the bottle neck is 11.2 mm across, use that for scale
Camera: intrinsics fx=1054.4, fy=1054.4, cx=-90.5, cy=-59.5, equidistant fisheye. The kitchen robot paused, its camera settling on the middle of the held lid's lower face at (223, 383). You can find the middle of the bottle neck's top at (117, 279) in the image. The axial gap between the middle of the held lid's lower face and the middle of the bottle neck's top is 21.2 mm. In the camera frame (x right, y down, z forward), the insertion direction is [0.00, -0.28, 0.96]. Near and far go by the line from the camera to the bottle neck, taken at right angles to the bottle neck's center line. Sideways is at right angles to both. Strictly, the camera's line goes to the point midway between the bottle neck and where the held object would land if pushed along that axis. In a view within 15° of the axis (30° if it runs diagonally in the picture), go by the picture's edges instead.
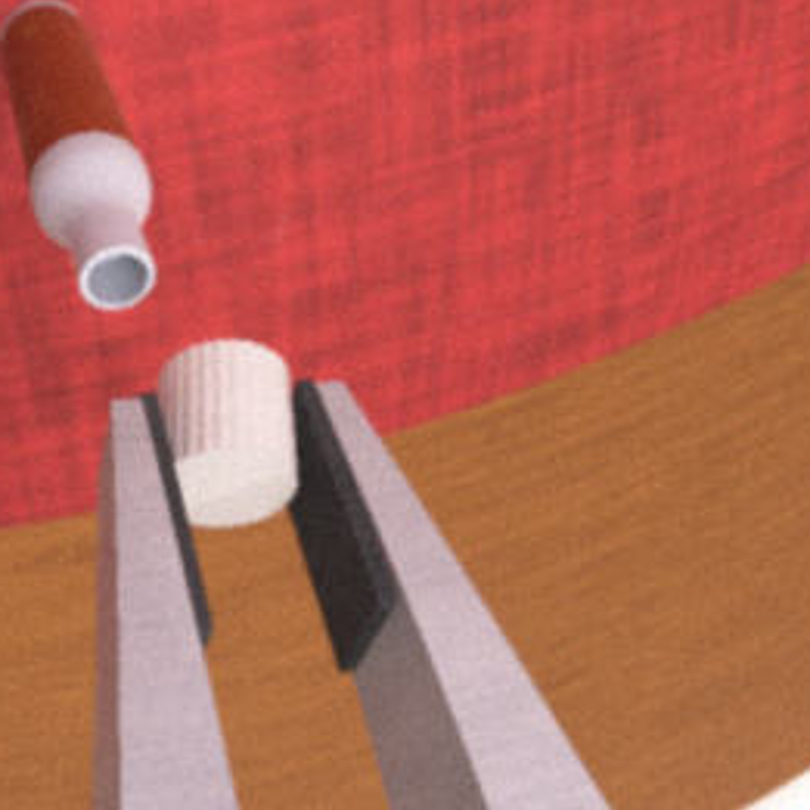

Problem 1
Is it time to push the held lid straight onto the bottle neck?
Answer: No. Tilt the held lid's tail end 15° to the right and 7° toward the viewer, pivoting on its leading end. Shift the held lid 9.1 mm to the left and 7.2 mm toward the viewer. Then slide it straight on.
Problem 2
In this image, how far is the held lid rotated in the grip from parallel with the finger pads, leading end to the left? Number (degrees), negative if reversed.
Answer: -11
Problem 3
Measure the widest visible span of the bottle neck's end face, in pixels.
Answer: 77 px
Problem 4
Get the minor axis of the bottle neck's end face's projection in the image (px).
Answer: 60 px
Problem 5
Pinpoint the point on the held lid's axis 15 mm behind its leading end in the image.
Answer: (224, 474)
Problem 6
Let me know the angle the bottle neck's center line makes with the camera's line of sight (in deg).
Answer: 36°
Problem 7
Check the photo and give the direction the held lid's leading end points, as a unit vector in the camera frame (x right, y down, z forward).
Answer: [0.19, -0.46, 0.87]
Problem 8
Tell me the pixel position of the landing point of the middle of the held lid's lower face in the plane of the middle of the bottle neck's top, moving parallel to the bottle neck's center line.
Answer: (188, 293)
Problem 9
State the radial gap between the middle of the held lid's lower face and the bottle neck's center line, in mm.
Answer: 11.6 mm
